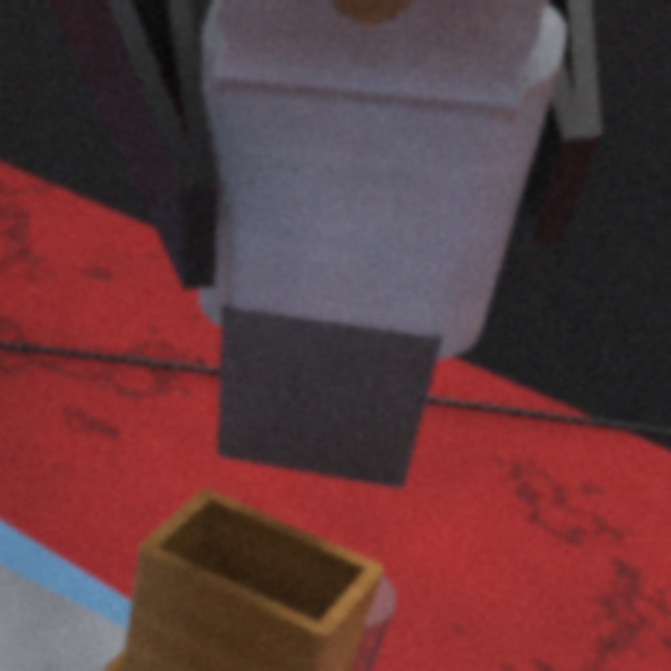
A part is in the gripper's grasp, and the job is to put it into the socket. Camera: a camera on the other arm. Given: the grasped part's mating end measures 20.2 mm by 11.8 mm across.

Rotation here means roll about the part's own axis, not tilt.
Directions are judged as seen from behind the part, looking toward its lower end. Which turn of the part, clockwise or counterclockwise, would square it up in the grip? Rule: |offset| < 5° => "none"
counterclockwise
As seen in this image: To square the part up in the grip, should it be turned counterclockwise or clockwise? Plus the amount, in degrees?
counterclockwise, 21°
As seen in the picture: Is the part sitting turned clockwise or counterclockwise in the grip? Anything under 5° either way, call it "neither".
clockwise
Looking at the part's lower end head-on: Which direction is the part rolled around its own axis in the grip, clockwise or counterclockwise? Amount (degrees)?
counterclockwise, 21°
